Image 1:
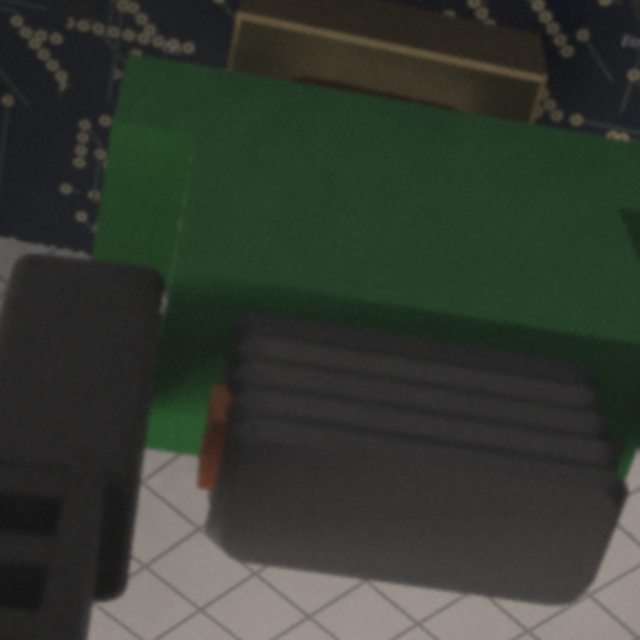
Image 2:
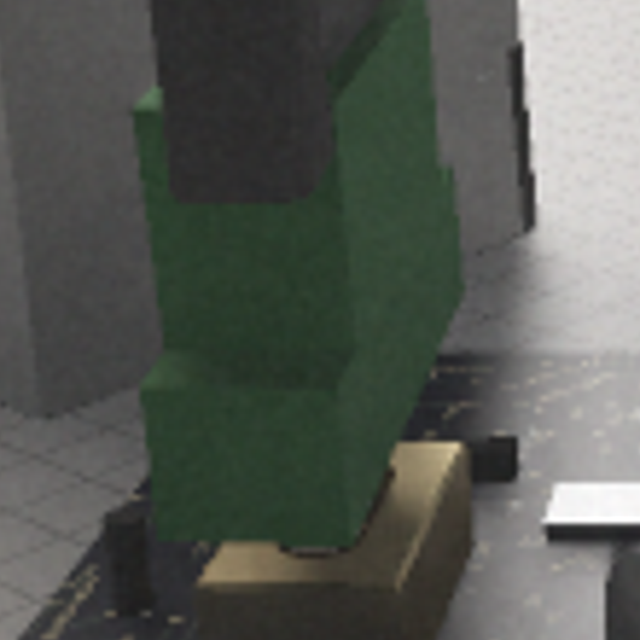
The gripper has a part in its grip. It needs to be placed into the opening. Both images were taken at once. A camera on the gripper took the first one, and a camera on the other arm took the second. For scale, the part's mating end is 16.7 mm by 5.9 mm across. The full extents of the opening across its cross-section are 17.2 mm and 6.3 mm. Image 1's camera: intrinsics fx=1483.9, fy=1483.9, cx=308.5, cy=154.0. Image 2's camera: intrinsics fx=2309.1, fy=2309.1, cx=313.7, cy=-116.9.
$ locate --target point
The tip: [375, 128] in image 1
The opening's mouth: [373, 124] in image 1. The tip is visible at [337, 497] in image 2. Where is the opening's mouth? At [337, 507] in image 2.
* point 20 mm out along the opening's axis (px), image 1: [366, 258]
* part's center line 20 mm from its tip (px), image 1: [389, 263]
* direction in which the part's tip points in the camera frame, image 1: [-0.01, -0.48, 0.87]
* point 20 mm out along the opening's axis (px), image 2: [310, 244]
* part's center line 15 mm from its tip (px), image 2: [317, 306]
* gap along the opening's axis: 1 mm
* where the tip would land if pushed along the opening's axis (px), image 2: [338, 508]
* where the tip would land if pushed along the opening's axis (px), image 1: [375, 124]
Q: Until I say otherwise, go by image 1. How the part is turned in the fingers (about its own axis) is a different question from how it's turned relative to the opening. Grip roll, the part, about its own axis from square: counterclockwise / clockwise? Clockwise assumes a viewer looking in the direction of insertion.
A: clockwise
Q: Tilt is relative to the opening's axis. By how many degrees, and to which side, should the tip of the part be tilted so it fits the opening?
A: 4° to the right
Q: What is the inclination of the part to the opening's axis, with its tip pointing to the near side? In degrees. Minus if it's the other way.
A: -1
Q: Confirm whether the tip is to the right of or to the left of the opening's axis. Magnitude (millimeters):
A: 0 mm
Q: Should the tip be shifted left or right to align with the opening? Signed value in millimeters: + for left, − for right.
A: 0
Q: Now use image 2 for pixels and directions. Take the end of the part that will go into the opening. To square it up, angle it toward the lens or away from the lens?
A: Toward the lens
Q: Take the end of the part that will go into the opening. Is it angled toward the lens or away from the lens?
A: Away from the lens
